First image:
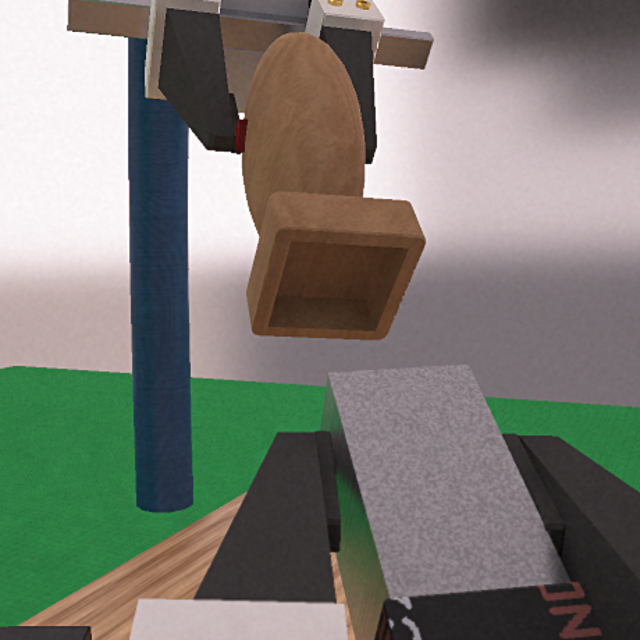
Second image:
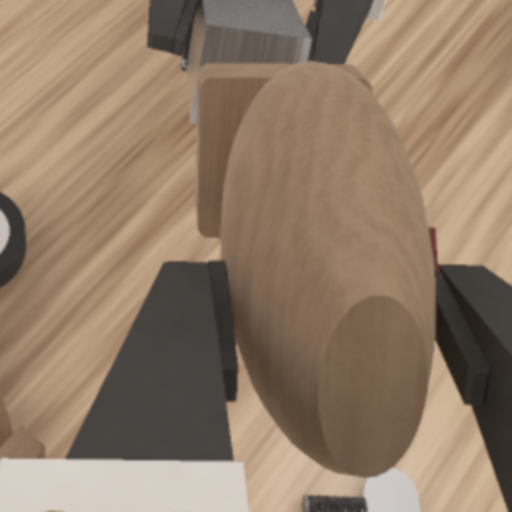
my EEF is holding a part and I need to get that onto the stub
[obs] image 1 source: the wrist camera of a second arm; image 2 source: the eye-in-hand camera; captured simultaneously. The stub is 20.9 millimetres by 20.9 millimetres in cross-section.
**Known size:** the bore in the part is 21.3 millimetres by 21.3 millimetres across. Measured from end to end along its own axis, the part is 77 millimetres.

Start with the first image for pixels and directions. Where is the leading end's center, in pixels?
(335, 288)
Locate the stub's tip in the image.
(388, 417)
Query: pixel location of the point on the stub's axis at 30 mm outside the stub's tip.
(346, 293)
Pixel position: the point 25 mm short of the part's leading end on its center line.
(313, 203)
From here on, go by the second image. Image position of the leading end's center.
(275, 141)
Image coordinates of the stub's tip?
(249, 81)
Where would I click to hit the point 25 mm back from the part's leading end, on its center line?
(296, 192)
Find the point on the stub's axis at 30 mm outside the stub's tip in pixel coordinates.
(264, 139)
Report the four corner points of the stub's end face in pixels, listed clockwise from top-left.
(206, 24), (311, 38), (291, 136), (190, 122)
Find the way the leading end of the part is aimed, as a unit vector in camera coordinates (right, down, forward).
[0.01, -0.26, 0.97]
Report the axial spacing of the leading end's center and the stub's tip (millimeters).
31.1
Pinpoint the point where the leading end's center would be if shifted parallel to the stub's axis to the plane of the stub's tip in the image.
(259, 81)
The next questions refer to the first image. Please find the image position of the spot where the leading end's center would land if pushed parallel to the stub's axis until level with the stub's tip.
(377, 416)
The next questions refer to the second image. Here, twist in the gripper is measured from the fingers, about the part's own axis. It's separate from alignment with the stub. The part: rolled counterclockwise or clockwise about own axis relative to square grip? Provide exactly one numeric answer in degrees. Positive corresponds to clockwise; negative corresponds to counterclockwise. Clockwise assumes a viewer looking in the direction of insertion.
0
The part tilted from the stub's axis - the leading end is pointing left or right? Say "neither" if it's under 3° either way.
neither
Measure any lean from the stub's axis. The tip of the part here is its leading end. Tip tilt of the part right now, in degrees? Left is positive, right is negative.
+2°
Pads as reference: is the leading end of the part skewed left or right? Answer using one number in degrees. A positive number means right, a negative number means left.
0
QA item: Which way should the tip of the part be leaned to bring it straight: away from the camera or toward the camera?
The tip should be leaned 5° toward the camera.
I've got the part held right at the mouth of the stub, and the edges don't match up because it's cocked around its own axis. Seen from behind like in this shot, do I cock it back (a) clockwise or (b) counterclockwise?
a
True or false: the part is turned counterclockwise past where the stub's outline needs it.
True
